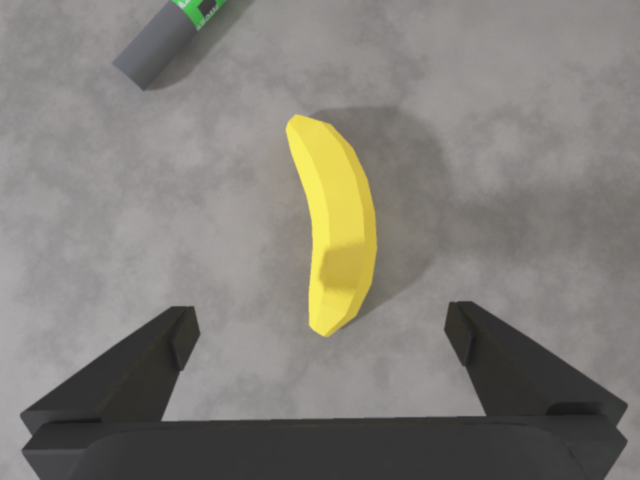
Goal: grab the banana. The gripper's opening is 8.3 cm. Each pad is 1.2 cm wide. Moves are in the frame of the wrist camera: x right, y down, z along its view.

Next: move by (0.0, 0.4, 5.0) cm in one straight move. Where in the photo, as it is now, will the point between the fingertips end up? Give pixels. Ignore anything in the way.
(321, 300)

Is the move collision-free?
No
